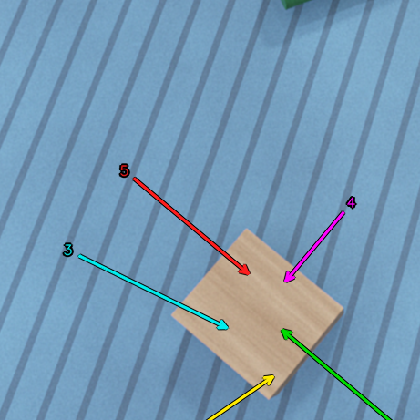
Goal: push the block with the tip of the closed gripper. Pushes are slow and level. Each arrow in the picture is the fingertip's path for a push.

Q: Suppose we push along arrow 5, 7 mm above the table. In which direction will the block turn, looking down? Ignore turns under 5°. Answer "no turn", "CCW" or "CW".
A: CW
